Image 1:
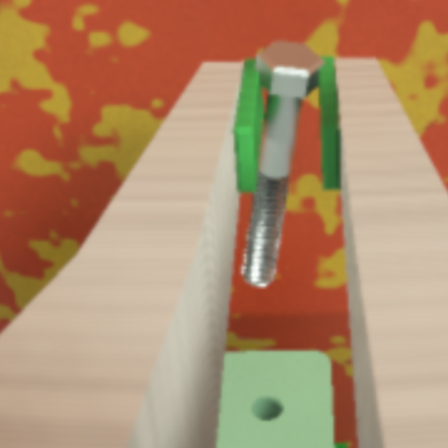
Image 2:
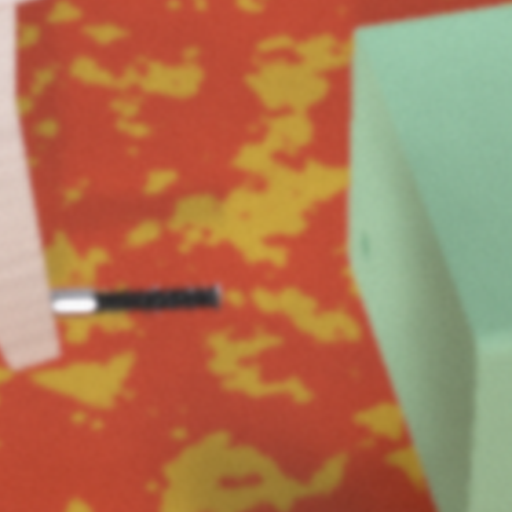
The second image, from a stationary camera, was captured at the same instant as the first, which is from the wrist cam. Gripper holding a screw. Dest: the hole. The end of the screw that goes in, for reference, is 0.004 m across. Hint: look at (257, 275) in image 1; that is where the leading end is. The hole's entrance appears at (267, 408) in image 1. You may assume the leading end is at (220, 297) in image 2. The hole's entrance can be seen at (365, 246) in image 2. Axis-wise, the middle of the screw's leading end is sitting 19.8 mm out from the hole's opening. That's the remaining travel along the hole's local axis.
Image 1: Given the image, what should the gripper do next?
Swing the screw's back end 9.6 deg left, pivoting on its leading end. Shift the screw 4.9 mm to the near side. Then guide it straight in.
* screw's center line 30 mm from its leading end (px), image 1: (289, 69)
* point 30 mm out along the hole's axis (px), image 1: (251, 239)
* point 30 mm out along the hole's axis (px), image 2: (144, 283)
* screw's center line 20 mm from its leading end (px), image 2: (69, 303)
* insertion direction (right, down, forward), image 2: [0.98, -0.16, 0.14]
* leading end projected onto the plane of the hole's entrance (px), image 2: (364, 273)
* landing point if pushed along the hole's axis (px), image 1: (267, 380)
